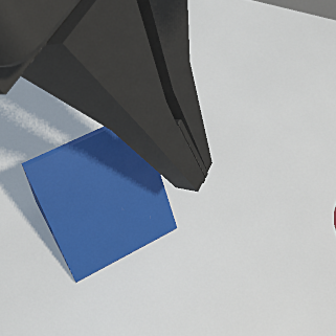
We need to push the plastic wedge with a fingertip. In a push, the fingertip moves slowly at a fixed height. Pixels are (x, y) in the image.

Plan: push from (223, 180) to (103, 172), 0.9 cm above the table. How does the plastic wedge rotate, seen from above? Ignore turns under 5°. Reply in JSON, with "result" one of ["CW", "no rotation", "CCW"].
{"result": "CCW"}
